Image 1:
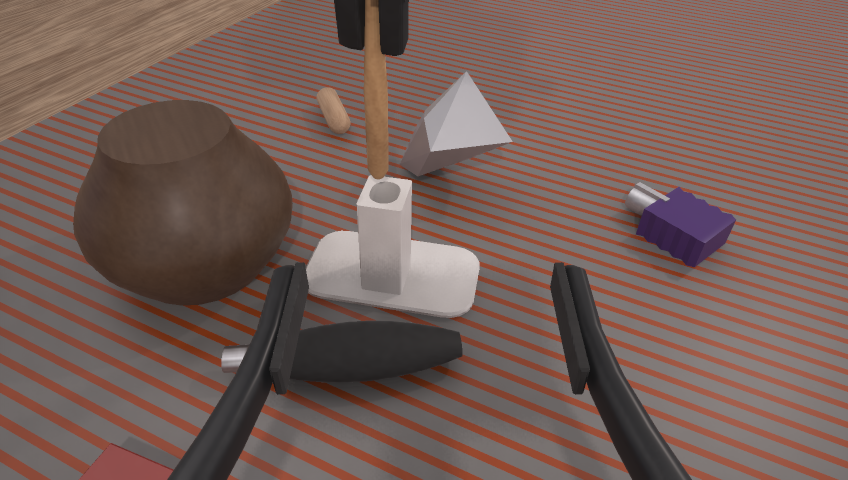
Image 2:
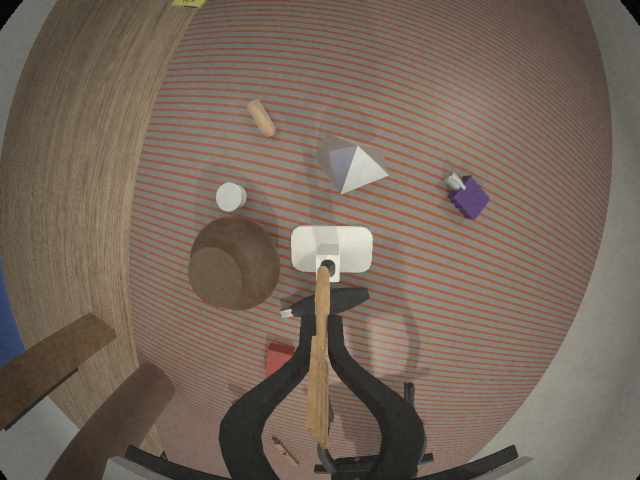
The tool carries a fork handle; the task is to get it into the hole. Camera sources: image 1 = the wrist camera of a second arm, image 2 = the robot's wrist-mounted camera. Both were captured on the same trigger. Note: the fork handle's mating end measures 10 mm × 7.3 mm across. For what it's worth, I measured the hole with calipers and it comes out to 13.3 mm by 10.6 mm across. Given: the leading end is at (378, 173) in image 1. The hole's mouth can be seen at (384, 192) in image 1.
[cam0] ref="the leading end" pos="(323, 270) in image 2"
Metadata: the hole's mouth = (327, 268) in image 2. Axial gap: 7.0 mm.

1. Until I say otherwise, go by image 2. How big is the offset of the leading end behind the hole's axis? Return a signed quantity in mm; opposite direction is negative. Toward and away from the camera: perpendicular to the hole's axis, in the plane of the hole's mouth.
-0.8
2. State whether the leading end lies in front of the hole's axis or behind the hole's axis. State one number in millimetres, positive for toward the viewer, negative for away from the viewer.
0.8
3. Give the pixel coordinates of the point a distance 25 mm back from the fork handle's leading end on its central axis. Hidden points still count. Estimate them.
(322, 290)
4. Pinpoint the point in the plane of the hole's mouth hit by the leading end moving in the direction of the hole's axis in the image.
(324, 267)
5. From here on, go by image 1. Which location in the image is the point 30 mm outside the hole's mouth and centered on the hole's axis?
(383, 117)
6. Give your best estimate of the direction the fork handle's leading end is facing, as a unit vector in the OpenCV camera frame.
[-0.04, 0.63, 0.78]
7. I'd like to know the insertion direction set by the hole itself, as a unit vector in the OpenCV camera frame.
[-0.03, 0.76, 0.65]
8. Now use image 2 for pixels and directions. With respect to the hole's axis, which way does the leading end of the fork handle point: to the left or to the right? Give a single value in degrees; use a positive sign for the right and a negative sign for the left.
-4
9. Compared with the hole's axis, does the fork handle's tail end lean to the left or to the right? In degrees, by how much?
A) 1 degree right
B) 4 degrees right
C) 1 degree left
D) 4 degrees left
B
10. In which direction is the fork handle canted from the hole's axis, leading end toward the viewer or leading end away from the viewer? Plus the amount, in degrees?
Toward, 10 degrees
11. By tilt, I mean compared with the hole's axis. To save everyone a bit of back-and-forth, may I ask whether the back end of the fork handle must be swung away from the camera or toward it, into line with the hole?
Toward
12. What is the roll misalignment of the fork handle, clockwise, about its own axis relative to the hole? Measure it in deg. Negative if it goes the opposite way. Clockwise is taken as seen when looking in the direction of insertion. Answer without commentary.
-14
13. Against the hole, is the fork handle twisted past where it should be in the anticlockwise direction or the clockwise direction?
anticlockwise
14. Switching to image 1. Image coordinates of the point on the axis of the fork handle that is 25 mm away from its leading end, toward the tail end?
(376, 117)
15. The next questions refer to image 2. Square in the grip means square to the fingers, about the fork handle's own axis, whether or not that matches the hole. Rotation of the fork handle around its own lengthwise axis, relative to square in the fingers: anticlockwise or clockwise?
Anticlockwise
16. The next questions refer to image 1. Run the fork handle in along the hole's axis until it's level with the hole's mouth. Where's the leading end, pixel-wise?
(378, 189)
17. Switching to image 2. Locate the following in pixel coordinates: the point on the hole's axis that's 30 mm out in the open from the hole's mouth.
(325, 283)
